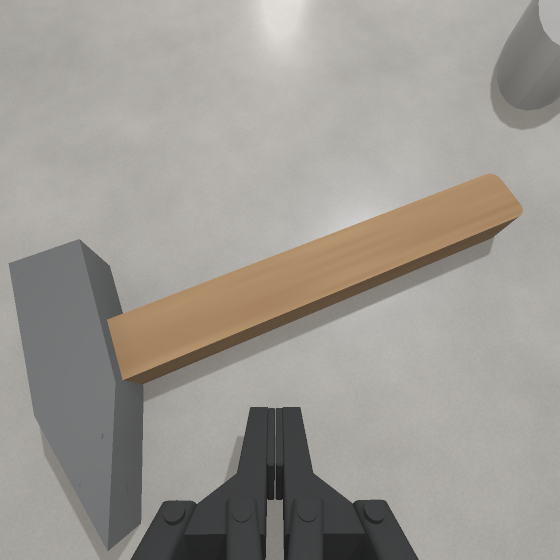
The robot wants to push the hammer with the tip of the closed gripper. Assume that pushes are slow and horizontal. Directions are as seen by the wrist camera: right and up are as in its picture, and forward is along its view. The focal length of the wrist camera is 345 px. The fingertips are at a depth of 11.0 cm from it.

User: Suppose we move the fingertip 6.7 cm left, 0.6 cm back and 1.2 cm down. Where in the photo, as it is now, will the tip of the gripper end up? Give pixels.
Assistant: [55, 472]

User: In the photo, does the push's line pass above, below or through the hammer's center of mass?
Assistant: Below it

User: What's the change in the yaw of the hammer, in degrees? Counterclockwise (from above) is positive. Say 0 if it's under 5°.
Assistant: -34

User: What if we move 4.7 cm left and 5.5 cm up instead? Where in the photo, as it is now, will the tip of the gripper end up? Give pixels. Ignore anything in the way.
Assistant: [127, 252]

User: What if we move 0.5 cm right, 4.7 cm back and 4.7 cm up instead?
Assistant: [298, 277]
